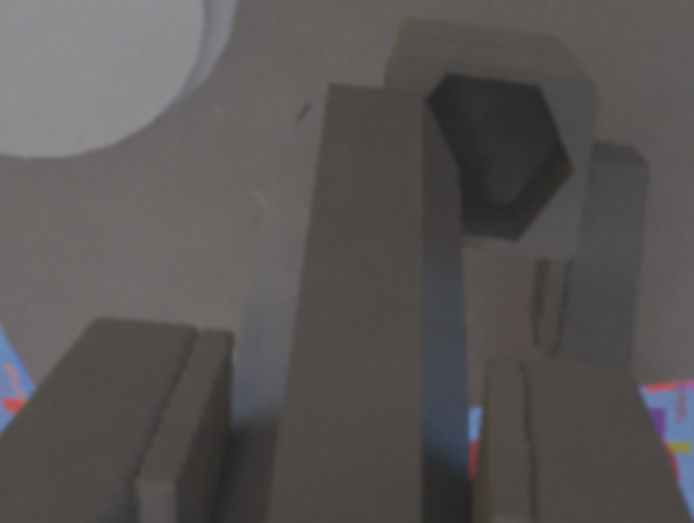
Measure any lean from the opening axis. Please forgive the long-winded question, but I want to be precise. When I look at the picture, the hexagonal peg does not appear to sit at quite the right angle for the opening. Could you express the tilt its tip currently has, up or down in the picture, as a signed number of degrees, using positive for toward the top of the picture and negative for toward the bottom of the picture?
+15°
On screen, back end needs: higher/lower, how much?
Higher, 15°
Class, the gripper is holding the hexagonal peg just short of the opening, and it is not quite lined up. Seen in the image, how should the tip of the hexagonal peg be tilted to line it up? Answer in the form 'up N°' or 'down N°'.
down 15°
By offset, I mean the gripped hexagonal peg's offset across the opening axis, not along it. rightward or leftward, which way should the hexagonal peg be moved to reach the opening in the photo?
rightward
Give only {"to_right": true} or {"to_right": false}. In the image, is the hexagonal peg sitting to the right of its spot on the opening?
{"to_right": false}
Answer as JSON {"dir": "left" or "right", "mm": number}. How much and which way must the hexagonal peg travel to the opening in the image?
{"dir": "right", "mm": 12.1}
